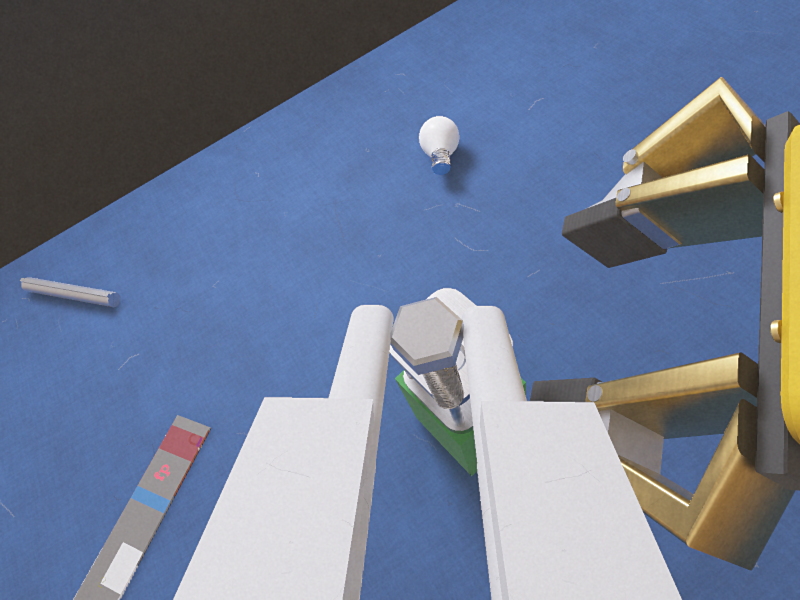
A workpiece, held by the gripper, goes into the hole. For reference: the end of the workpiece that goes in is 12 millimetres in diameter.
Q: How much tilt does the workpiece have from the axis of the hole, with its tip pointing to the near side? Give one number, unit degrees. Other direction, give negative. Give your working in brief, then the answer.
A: If it were straight, the workpiece would be seen about 21° from end-on
It's seen about 18° from end-on
Its rear end leans 21 - 18 = 3° to the near side, so its tip points to the far side
So: -3
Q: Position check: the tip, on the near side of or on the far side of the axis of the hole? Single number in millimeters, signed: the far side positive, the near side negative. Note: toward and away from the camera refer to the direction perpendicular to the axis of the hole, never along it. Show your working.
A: Tip at (448, 394), hole at (448, 356)
Gap along the axis ≈ 4.8 mm
Pushed straight in, it lands at (450, 398)
Its miss has a component of 41.0 px to the near side
Scale that way ≈ 2.37 px/mm
Offset = 41.0 / 2.37 = 17.3 mm
So: -17.3
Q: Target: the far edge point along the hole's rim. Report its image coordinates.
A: (443, 342)
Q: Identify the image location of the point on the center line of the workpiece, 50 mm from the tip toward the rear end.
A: (430, 345)
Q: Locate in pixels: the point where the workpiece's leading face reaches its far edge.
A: (444, 380)
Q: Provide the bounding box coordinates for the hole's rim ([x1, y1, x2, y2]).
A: [432, 342, 463, 370]
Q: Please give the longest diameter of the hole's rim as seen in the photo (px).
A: 32 px
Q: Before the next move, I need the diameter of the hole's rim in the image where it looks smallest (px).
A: 29 px
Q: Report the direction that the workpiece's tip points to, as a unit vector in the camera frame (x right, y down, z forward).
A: [0.19, 0.44, 0.88]
